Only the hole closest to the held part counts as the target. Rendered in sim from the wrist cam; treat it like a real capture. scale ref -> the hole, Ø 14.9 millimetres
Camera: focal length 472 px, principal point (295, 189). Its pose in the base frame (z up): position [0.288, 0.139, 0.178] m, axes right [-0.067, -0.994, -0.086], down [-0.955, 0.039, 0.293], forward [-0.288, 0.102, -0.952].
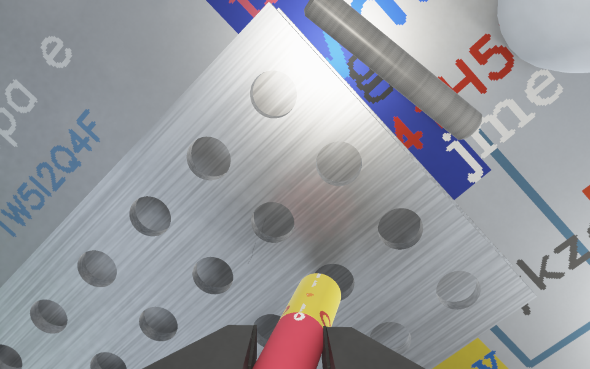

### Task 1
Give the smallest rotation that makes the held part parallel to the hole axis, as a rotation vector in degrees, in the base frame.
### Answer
[10, -1, 0]
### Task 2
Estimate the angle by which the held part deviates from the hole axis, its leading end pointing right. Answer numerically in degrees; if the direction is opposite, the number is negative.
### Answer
+10
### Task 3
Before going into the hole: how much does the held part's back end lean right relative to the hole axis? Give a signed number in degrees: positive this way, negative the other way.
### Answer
-10
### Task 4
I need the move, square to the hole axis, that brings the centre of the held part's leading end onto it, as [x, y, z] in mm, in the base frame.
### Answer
[-3.6, -4.1, 0.0]
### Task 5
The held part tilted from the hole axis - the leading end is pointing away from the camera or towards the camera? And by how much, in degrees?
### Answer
0°
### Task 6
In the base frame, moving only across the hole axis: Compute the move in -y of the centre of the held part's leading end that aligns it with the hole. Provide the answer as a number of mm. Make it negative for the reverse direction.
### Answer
+4
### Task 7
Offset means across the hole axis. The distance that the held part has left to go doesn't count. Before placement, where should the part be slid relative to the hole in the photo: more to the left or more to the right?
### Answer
It should be slid more to the right.
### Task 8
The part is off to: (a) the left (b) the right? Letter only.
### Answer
a
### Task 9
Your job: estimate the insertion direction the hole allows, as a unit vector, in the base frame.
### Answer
[0.00, 0.00, -1.00]
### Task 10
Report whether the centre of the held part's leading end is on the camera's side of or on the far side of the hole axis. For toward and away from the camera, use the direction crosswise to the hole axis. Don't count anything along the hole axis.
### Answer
Camera's side
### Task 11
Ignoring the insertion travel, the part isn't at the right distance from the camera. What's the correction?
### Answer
Move it farther from the camera.
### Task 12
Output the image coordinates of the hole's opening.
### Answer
(333, 283)
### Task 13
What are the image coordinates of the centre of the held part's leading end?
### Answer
(319, 292)
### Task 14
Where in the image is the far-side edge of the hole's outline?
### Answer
(332, 301)
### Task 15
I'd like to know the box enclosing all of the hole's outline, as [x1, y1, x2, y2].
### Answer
[312, 263, 354, 301]
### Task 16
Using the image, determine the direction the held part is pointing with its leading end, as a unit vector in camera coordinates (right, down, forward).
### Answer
[0.26, -0.28, 0.92]
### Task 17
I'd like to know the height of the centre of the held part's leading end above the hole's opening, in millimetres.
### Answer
13
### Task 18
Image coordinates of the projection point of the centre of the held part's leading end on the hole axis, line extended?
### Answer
(332, 302)
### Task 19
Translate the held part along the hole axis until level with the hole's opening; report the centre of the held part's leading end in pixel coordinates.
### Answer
(320, 274)
